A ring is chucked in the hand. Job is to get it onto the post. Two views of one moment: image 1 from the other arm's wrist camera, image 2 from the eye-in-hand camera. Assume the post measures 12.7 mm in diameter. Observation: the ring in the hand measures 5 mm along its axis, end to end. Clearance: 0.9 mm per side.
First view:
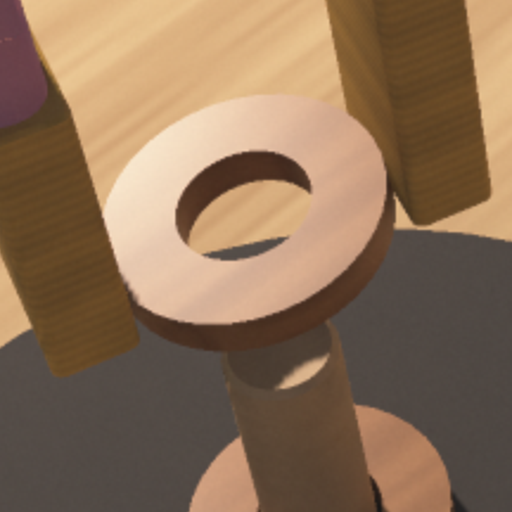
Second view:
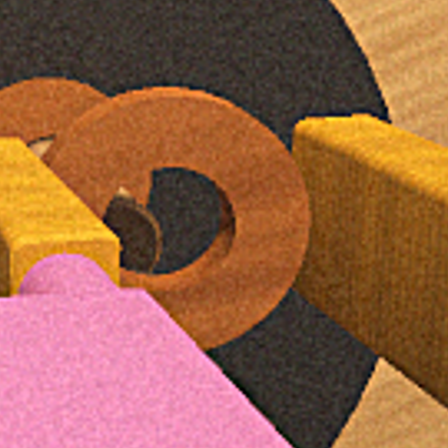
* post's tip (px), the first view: (279,347)
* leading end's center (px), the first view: (255,234)
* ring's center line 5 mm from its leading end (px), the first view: (243,205)
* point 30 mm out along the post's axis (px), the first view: (233,157)
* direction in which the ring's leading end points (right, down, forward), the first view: [0.12, 0.69, 0.71]
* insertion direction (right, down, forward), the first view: [0.03, 0.73, 0.68]
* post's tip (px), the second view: (113,248)
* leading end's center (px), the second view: (156,216)
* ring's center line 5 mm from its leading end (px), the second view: (167,229)
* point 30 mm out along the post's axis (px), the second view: (206,346)
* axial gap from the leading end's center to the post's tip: 10 mm
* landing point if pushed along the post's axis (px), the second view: (128,191)
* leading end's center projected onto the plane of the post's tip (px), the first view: (270,295)
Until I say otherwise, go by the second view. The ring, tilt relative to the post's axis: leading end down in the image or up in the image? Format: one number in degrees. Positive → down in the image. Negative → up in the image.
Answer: -1
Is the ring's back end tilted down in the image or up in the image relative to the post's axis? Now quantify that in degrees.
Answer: 1° down
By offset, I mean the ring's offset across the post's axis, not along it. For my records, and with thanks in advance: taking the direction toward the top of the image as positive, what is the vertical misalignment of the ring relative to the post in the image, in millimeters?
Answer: +7 mm
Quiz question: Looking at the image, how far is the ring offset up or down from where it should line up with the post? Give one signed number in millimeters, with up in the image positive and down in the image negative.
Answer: +7 mm
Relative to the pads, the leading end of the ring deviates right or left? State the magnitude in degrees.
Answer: 6° right
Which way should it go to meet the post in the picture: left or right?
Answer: Left
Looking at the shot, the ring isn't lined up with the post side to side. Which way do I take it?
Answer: Left
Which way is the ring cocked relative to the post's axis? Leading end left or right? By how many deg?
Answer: 6° right
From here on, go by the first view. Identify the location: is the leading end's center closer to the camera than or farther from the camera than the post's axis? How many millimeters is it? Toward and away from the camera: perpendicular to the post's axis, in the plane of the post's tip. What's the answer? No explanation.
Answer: 7 mm farther
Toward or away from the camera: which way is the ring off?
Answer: Away from the camera
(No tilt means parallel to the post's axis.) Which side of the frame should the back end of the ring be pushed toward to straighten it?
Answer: Right
